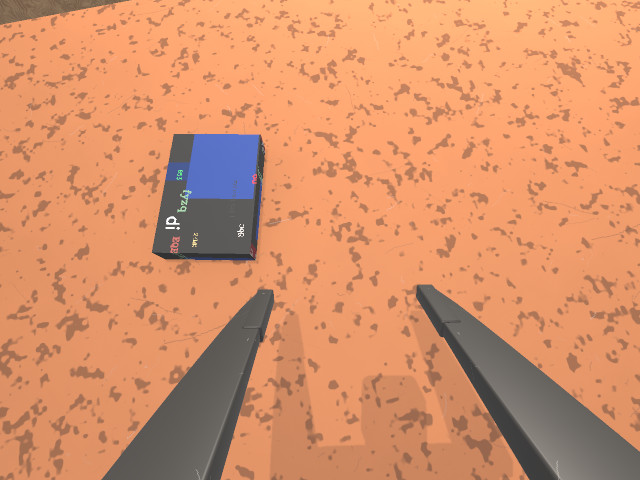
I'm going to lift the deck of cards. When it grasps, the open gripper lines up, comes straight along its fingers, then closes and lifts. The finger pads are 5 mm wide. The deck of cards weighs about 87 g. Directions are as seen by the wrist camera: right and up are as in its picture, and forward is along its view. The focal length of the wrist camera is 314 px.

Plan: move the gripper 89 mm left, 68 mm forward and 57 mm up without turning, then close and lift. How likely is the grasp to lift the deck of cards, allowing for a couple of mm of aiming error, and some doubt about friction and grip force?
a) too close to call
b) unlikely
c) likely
c

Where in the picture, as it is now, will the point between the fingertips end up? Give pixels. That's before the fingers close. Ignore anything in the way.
[213, 199]

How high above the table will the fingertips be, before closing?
9 mm
